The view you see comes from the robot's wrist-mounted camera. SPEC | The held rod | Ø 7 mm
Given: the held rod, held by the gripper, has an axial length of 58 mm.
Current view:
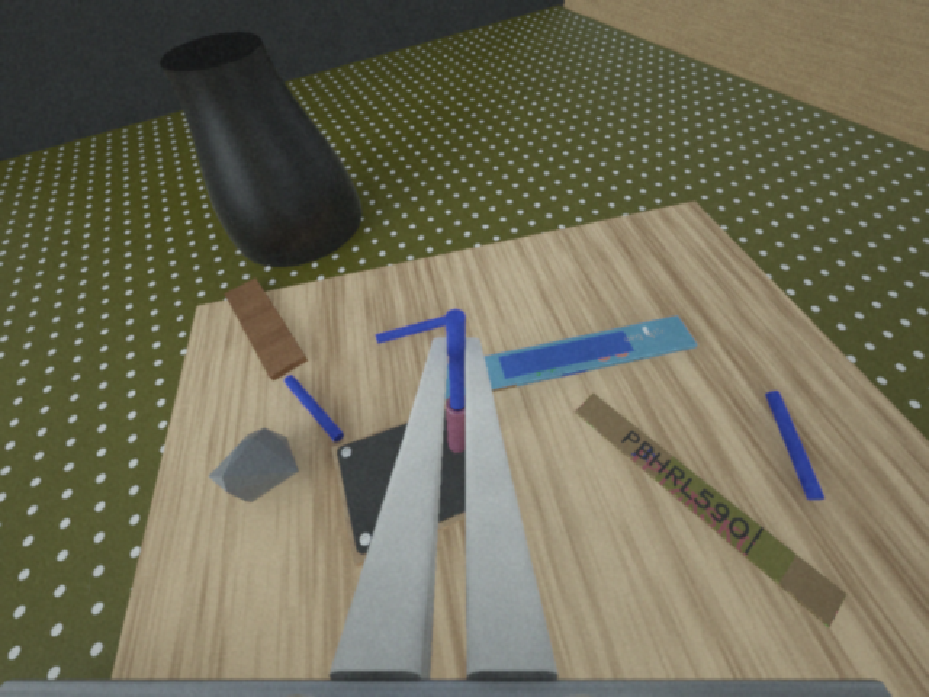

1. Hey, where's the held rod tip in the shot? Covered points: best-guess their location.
[457, 403]
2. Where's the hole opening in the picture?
[457, 403]
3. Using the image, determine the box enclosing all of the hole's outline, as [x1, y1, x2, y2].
[449, 396, 466, 411]
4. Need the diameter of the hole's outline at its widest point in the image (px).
16 px
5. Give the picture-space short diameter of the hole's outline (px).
15 px
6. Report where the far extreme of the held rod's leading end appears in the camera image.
[457, 396]
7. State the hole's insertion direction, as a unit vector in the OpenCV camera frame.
[-0.01, 0.58, 0.81]
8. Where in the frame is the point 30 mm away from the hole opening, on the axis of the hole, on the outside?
[457, 368]
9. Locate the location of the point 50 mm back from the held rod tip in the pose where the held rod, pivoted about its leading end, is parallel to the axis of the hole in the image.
[457, 337]
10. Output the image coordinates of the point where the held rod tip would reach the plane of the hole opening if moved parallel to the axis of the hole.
[457, 403]
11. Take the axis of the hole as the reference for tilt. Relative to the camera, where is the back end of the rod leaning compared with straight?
Away from the camera
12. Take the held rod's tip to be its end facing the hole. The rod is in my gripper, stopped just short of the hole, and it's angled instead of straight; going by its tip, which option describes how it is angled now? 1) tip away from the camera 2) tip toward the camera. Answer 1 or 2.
2
